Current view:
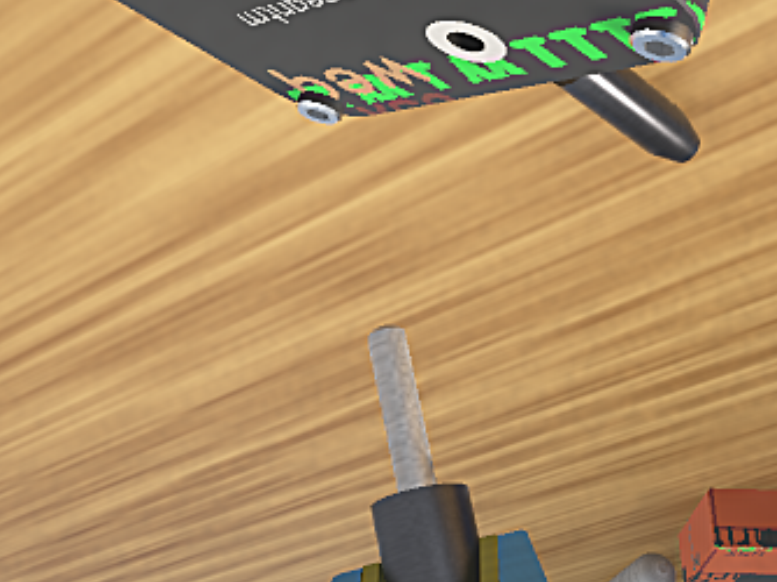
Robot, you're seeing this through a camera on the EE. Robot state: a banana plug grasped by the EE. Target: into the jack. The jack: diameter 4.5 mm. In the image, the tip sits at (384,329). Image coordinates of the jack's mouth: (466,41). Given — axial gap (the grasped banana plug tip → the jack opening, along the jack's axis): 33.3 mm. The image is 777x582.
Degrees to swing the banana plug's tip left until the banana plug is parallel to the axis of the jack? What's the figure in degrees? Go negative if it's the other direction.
-26
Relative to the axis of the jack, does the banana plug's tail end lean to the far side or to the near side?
near side
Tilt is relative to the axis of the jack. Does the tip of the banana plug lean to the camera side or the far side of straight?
It leans to the far side, by 8°.
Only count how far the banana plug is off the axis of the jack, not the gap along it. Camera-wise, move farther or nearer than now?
Nearer
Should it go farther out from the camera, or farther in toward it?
Farther in toward the camera, 0.9 mm.
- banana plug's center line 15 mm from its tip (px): (413,468)
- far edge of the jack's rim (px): (463,49)
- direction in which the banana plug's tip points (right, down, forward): [-0.20, -0.92, 0.34]
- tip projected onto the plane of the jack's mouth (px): (467,45)
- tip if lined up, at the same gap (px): (383,326)
